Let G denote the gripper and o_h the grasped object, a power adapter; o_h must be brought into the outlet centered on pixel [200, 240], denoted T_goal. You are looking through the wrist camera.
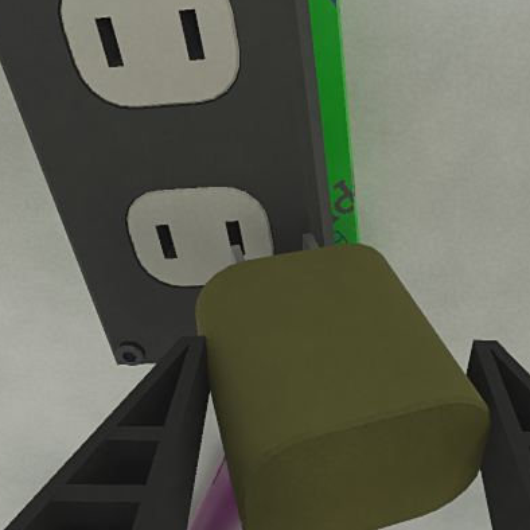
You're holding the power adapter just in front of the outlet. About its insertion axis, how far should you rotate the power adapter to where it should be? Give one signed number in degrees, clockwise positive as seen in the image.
-7°
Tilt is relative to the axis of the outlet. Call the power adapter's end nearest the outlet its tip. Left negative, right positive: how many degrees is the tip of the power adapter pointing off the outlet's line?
-21°
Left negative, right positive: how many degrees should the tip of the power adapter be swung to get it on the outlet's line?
21°
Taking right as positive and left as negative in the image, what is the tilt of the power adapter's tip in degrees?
-21°
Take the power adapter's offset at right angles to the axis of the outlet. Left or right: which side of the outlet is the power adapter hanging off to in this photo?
right
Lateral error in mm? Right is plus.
12.4 mm
